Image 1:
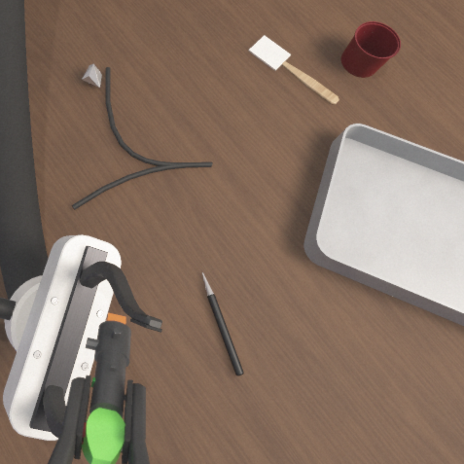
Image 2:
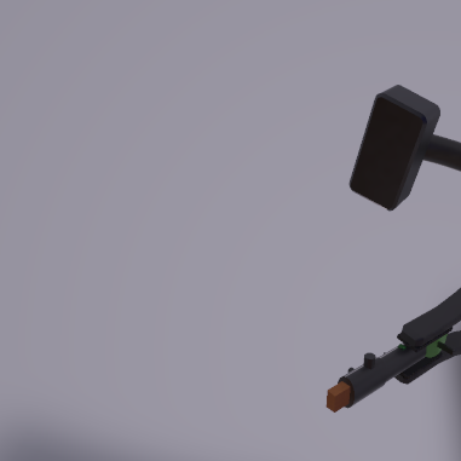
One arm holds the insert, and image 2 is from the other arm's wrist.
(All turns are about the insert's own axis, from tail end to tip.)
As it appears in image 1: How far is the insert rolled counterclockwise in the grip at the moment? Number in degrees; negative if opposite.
-8

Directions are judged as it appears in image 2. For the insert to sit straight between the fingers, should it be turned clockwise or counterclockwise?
clockwise

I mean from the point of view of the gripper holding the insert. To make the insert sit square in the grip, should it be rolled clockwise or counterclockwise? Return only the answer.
counterclockwise

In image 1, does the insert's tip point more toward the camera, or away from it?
away

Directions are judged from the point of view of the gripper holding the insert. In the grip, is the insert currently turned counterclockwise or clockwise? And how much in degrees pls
clockwise, 8 deg
